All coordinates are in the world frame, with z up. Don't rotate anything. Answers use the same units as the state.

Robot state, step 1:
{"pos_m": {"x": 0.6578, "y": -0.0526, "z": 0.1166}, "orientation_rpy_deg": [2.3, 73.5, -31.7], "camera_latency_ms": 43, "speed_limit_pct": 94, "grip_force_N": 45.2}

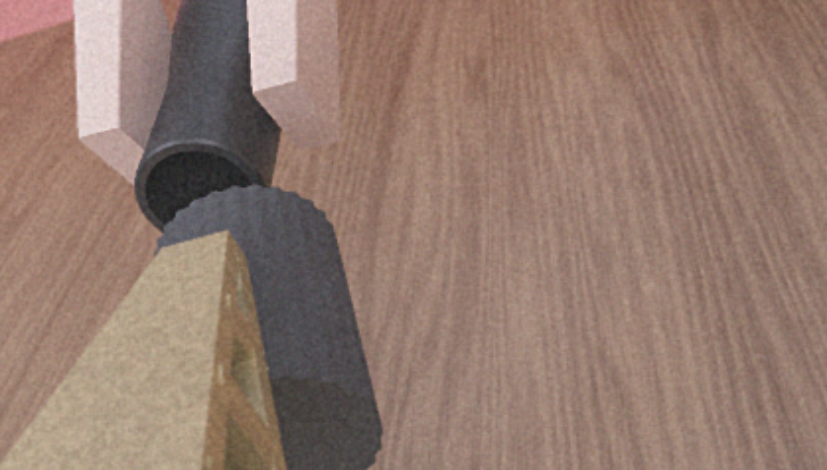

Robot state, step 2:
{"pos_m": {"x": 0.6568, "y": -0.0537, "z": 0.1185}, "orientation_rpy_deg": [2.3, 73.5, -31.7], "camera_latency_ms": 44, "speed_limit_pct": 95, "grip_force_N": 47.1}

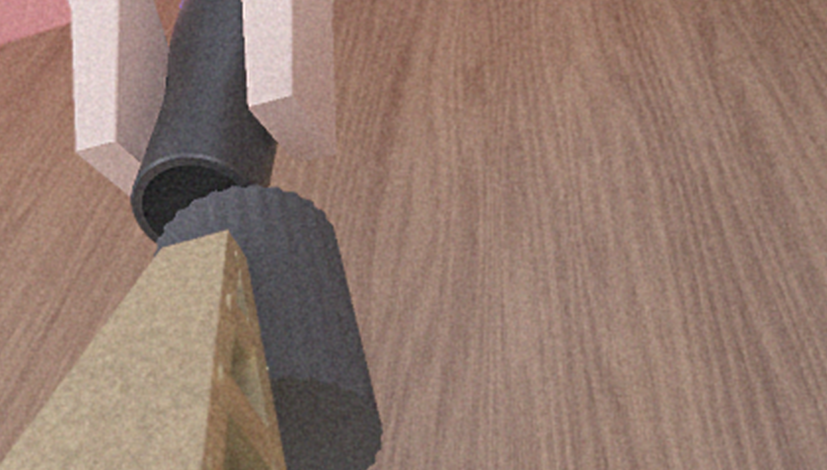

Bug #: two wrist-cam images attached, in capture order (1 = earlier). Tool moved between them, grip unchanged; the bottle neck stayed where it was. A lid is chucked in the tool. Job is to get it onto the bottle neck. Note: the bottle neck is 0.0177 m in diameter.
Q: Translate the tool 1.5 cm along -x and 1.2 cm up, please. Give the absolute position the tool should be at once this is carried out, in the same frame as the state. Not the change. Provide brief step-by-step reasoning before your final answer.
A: Now at {"x": 0.6568, "y": -0.0537, "z": 0.1185}
Move by {"x": -0.0150, "y": 0.0000, "z": 0.0120}
x: 0.6568 - 0.0150 = 0.6418
y: -0.0537 + 0.0000 = -0.0537
z: 0.1185 + 0.0120 = 0.1305
Answer: {"x": 0.6418, "y": -0.0537, "z": 0.1305}

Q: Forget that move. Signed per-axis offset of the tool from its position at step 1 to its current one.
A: {"x": -0.0010, "y": -0.0011, "z": 0.0019}

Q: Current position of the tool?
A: {"x": 0.6568, "y": -0.0537, "z": 0.1185}

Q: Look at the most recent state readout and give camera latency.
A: 44 ms
